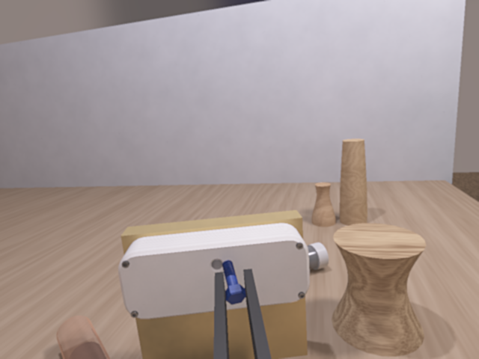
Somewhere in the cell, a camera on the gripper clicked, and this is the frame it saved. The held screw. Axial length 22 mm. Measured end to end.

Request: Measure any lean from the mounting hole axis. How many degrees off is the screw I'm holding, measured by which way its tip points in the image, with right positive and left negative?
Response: -9.4°

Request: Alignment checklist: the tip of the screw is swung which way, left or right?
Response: left

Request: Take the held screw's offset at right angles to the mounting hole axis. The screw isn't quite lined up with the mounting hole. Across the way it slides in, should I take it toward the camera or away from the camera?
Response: away

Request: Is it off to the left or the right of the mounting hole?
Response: right

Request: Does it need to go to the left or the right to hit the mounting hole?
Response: left

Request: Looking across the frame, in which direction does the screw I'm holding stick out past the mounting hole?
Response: To the right.

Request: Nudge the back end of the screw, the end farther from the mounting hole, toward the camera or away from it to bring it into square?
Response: Toward the camera

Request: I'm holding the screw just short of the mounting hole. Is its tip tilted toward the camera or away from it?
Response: Toward the camera.

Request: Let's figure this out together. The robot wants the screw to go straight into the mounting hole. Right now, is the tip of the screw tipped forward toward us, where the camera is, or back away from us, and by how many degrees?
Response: Forward toward us, 21.9 degrees.
